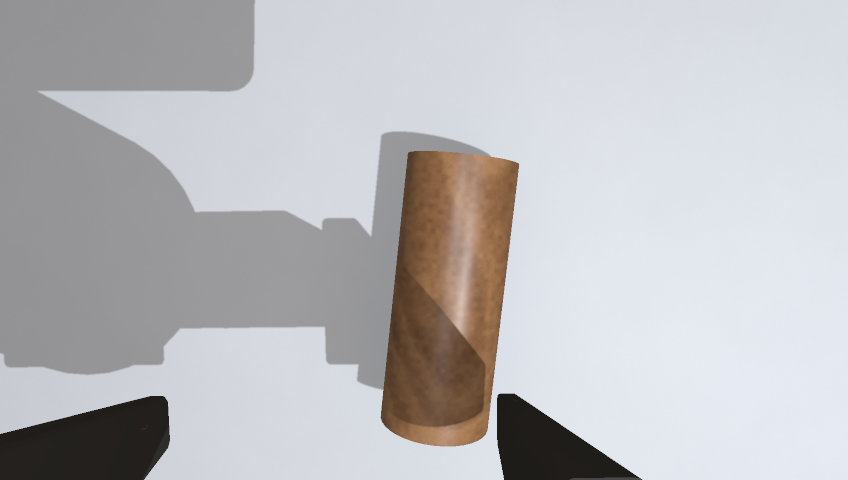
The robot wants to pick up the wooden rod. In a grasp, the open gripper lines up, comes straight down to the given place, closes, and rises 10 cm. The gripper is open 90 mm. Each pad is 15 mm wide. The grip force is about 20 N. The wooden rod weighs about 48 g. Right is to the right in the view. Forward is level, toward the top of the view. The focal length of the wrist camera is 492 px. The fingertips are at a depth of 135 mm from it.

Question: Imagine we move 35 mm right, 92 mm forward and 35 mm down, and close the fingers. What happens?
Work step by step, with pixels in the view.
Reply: Open fingertips: (320, 107) and (593, 101)
Their height above the table: 8 mm
Way in: clear.
Between the pads: nothing. They close 9 mm to the side of it.
Answer: The fingers miss it, and close on air.

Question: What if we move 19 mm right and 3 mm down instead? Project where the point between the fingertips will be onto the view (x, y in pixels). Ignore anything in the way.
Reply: (402, 416)

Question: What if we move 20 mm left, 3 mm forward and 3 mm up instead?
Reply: (253, 414)
